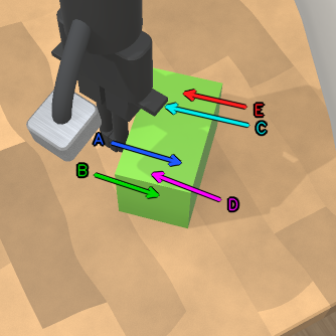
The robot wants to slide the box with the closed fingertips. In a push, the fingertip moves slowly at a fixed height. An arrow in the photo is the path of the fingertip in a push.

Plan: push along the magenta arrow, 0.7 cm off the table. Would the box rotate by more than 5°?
Yes
